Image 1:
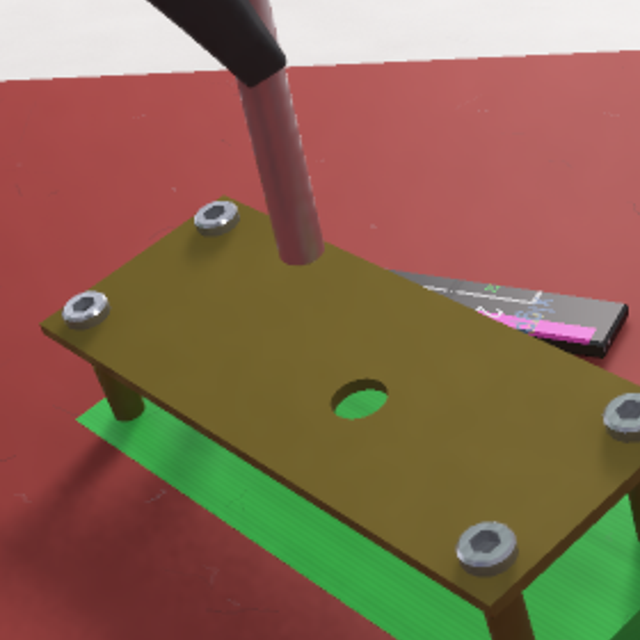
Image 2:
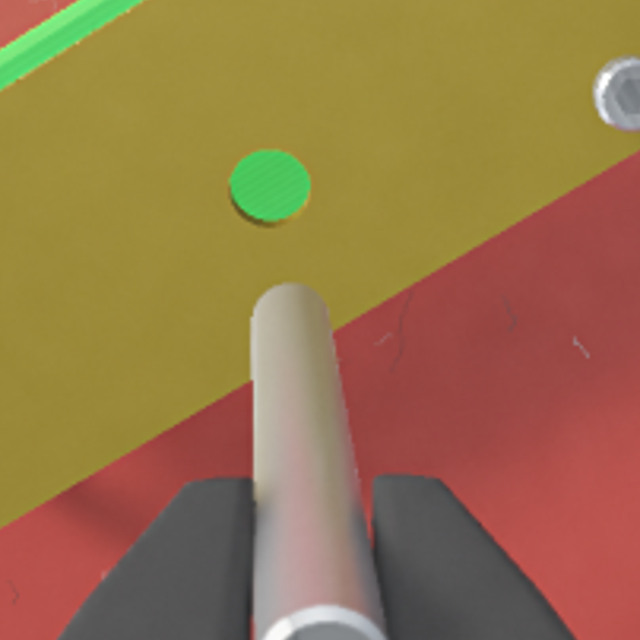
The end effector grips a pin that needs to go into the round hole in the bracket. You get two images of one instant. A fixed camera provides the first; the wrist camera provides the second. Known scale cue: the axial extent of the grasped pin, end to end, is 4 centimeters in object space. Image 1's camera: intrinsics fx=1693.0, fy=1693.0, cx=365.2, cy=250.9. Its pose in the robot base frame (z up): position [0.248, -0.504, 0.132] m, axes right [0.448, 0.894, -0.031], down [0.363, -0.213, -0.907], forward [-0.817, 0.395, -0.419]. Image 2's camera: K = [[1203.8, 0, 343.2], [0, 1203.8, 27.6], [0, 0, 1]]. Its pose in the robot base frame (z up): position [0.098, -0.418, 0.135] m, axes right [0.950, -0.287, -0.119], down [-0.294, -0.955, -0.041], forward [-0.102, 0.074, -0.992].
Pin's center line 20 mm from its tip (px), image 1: (270, 114)
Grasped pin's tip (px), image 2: (290, 318)
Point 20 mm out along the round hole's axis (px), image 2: (262, 274)
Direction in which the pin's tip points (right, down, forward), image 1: [0.16, 0.78, 0.60]
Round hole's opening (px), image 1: (359, 398)
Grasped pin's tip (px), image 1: (302, 253)
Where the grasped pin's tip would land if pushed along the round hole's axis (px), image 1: (355, 411)
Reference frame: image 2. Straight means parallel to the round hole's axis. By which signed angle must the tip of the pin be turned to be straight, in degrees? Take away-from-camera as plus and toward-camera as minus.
-4.5°
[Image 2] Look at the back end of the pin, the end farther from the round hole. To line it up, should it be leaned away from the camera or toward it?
Away
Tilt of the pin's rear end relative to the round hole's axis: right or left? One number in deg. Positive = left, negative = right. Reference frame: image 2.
-2.4
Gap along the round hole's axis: 25.8 mm
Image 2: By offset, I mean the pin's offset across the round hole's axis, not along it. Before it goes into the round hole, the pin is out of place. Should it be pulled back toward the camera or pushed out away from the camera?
Pulled back
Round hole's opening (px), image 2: (269, 189)
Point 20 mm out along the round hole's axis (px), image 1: (319, 278)
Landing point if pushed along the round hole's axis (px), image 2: (294, 198)
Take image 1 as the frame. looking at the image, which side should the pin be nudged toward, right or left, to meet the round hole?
right
